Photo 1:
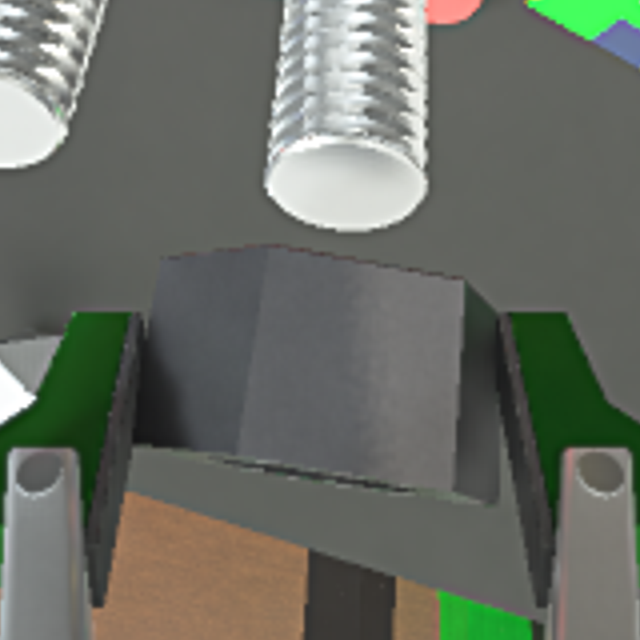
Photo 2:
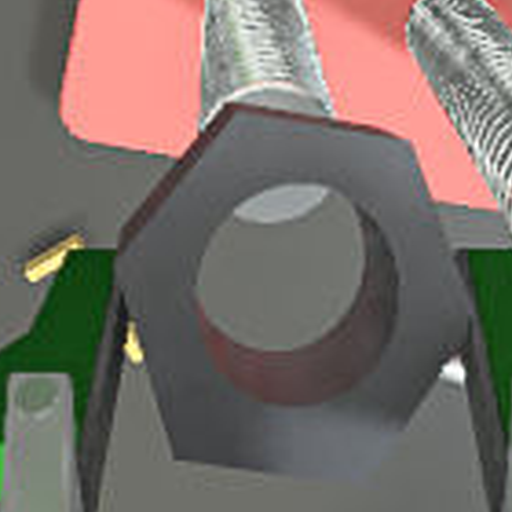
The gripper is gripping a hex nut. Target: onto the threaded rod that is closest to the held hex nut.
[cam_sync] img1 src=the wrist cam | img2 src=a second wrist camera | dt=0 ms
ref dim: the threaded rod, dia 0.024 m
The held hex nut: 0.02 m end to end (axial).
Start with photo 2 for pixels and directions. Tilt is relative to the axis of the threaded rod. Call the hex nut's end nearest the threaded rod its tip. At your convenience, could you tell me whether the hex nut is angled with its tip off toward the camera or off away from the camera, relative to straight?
Away
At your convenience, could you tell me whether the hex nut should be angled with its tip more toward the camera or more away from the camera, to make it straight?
Toward
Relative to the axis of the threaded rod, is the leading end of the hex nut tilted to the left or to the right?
Left
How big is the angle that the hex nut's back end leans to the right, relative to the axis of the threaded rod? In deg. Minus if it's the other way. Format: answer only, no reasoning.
6
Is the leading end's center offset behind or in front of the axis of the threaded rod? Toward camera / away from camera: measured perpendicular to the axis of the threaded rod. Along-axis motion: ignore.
Behind
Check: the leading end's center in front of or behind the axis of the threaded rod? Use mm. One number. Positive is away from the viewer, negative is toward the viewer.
6.2
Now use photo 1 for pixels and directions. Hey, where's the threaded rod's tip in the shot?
(344, 188)
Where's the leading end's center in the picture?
(335, 288)
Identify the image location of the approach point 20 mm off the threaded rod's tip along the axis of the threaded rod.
(336, 327)
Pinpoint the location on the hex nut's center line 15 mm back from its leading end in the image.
(319, 422)
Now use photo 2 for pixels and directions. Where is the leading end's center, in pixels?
(278, 254)
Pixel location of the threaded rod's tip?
(270, 154)
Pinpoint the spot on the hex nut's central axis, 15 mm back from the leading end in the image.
(292, 281)
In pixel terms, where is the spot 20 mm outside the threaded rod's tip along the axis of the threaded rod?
(276, 219)
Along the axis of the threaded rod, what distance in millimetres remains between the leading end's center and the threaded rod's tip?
18.1 mm
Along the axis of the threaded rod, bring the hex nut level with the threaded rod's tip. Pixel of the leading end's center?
(271, 192)
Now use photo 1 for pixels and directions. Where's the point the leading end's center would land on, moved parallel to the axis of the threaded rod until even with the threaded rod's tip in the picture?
(343, 163)
